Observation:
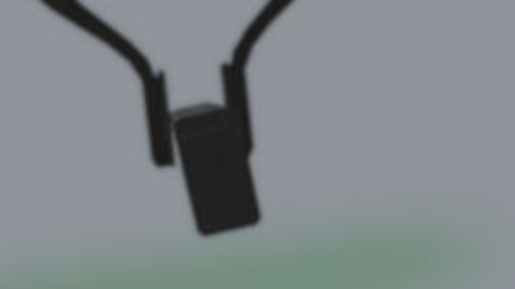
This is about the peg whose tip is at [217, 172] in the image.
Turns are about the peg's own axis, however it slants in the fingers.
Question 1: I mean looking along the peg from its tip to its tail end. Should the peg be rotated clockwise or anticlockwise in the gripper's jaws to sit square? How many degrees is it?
Clockwise, 6 deg
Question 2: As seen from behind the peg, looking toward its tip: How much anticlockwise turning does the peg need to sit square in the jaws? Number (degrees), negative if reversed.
6
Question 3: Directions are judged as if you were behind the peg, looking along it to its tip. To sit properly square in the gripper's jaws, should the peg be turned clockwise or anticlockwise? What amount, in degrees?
Anticlockwise, 6 deg
